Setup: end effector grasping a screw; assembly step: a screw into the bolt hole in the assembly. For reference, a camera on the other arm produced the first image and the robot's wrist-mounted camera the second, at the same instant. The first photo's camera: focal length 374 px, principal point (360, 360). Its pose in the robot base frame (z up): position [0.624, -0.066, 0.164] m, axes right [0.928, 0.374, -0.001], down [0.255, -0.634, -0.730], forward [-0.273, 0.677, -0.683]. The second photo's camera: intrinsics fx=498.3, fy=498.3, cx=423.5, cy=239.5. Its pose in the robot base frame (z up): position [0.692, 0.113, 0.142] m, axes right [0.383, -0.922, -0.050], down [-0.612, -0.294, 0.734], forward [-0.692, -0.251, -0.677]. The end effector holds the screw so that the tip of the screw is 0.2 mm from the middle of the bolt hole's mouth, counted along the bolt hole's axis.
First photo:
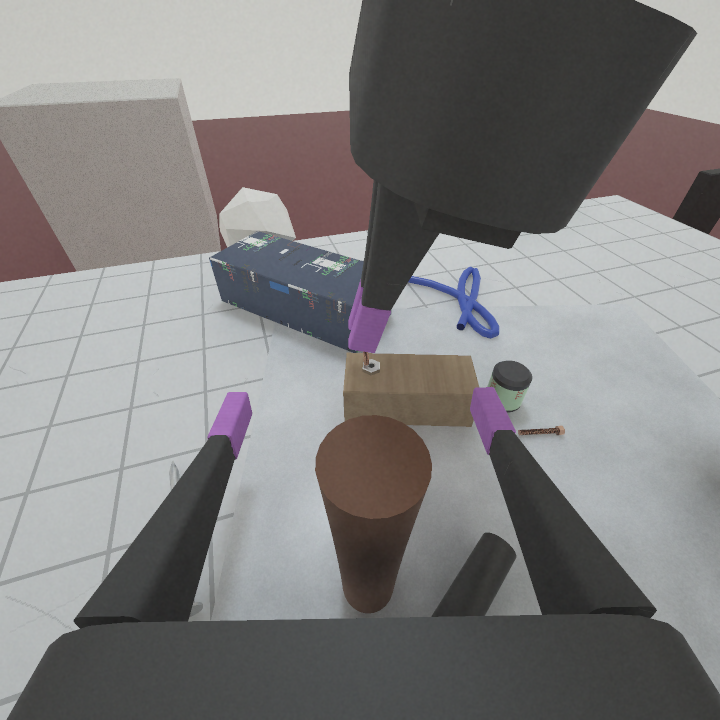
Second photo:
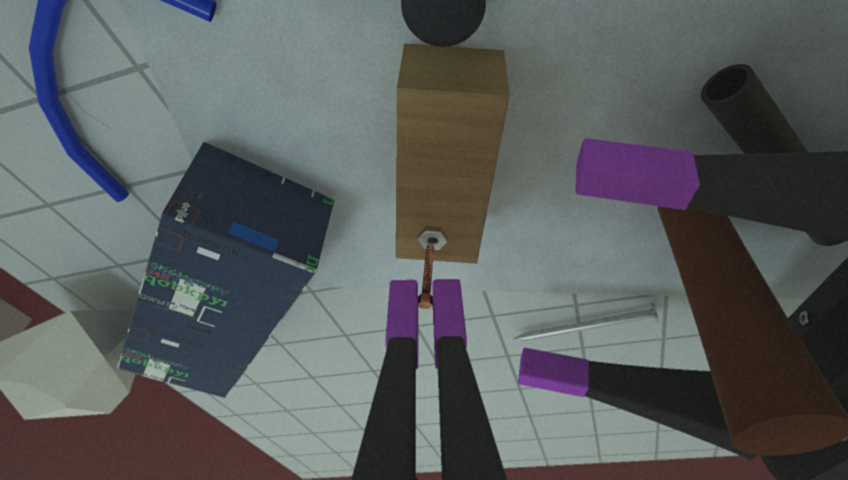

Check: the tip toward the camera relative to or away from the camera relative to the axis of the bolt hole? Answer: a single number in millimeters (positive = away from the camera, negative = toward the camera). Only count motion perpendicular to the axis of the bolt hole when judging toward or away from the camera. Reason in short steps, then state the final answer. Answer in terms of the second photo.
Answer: The second photo: tip at (430, 247), bolt hole at (432, 241)
The first photo: tip at (366, 363), bolt hole at (371, 364)
Let g be the gap along the axis, d the offset away from the second photo's camera, and s the offset to the right in the second photo
s ≈ -0.7 mm
In the second photo it looks 2.0 mm out along the axis: 0.74 g + 0.68 d = 2.0
In the first photo it looks -2.7 mm across the axis (right is positive): -1.0 d + 0.03 s = -2.7
Solving: g = 0.2 mm, d = 2.7 mm
Answer: 2.7
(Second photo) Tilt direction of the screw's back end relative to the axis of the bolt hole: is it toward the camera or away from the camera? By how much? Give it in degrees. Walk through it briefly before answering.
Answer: Tip at (430, 247)
20 mm back along its center line: (425, 295)
If it were straight, that would be at (427, 294)
The difference has a component of 1.7 px away from the camera
At about 1.89 px/mm, that's 1.7 / 1.89 = 0.9 mm
Its back end leans asin(0.9 / 20) = 3° that way, so its tip points toward the camera
Answer: away, 3°
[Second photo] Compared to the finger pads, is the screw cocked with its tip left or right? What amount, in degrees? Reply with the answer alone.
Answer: right, 5°
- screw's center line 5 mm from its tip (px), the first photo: (365, 356)
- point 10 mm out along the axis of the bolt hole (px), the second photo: (431, 264)
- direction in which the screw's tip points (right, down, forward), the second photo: [0.08, -0.76, 0.64]
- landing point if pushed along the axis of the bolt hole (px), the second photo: (430, 246)
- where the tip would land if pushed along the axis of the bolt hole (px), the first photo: (366, 364)
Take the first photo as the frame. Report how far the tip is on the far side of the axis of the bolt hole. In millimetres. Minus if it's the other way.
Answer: 0.6
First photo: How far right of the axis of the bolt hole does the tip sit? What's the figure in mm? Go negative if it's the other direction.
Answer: -2.7
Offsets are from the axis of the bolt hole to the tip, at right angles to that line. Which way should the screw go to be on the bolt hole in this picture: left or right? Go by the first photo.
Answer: right
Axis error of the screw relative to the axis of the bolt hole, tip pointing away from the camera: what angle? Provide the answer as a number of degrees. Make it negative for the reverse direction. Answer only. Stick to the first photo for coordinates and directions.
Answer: -1
